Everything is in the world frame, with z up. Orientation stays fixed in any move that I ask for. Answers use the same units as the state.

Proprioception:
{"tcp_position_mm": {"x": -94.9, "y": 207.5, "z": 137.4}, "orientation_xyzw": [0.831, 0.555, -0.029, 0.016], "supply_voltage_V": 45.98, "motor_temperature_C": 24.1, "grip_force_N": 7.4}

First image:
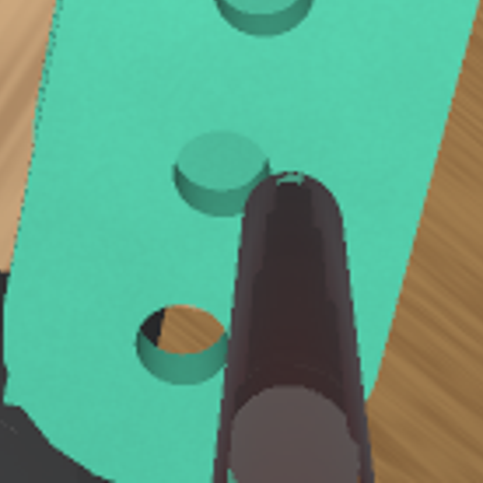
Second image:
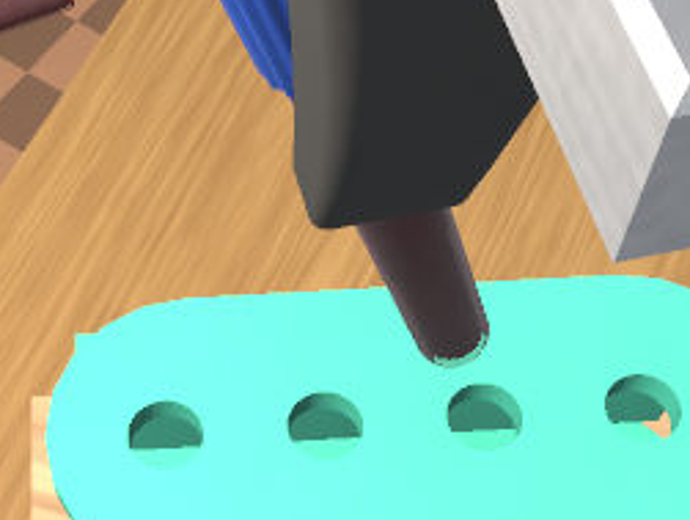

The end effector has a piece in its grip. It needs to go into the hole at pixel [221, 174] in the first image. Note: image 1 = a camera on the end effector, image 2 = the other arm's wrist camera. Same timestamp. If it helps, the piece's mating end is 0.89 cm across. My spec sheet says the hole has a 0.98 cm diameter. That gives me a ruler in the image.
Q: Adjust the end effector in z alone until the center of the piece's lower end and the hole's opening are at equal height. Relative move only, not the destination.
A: {"x": 0.0, "y": 0.0, "z": -13.0}
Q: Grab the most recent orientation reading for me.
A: [0.831, 0.555, -0.029, 0.016]
